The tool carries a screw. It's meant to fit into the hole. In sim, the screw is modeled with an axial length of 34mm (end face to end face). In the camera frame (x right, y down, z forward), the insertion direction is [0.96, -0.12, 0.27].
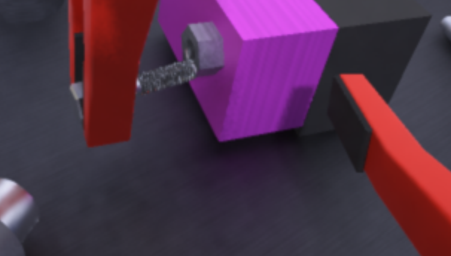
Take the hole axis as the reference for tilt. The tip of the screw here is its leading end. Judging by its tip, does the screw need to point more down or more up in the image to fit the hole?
down

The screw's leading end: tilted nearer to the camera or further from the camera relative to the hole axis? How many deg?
4° further

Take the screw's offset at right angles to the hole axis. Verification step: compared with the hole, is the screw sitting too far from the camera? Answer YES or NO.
NO
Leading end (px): [191, 69]
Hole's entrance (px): [190, 51]
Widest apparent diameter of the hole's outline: 24 px
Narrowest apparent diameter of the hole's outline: 8 px
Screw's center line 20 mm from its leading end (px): [125, 89]
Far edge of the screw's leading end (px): [187, 69]
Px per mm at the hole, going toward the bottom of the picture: 3.5
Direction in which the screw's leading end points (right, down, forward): [0.91, -0.25, 0.34]
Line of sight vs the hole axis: 70°
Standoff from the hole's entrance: 1.3 mm
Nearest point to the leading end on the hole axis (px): [185, 52]
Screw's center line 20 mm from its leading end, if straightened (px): [121, 79]
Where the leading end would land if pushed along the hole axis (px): [196, 68]
